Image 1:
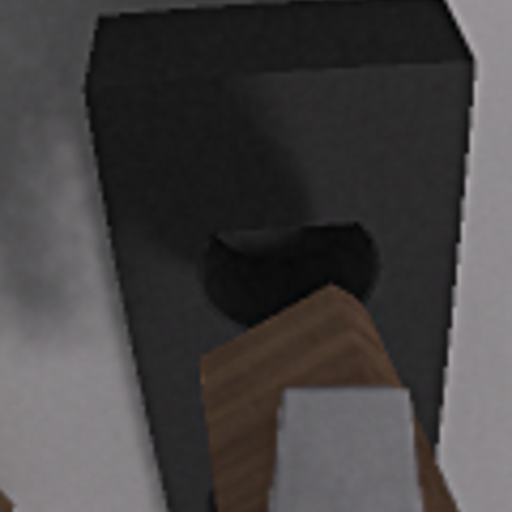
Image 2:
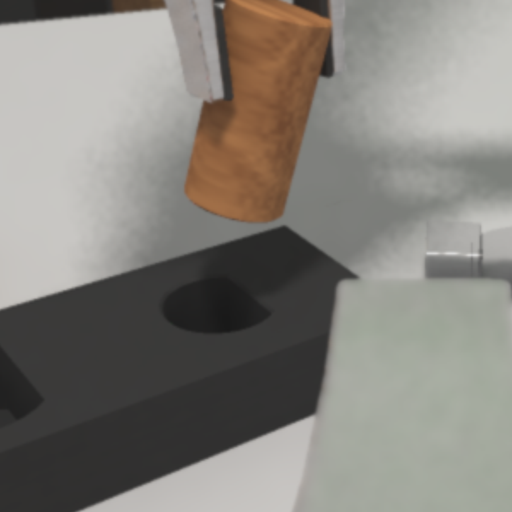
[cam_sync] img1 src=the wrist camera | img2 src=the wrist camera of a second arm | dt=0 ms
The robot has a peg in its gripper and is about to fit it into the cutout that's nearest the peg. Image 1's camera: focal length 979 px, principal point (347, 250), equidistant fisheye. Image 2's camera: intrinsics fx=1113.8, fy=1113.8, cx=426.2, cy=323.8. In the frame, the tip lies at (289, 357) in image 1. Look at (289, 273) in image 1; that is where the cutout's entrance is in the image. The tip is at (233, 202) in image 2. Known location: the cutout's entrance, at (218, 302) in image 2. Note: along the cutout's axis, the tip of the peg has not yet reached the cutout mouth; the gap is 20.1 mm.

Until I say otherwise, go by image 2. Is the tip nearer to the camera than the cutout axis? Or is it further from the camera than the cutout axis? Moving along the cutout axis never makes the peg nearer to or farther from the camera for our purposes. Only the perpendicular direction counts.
Further
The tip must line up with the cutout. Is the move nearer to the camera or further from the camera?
Nearer
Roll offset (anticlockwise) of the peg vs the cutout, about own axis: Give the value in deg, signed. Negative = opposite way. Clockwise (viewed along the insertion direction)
25
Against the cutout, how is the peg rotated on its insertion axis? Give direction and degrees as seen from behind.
Anticlockwise 25°
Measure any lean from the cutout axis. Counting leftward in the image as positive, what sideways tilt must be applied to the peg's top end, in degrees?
16°
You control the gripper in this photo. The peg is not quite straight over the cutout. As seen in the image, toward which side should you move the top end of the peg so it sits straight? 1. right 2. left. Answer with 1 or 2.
2
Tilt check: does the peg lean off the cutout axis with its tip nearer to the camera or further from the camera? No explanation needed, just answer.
Nearer
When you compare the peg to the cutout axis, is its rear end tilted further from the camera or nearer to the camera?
Further
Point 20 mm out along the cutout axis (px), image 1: (304, 390)
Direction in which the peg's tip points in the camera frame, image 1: [-0.19, -0.40, 0.90]
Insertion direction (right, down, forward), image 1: [-0.13, -0.63, 0.76]
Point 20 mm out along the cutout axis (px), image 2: (212, 212)
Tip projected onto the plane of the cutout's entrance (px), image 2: (239, 291)
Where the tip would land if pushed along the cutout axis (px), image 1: (275, 241)
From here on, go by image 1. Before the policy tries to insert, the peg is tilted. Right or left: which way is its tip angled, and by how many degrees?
Left, 5 degrees
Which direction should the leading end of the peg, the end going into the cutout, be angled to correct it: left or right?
right
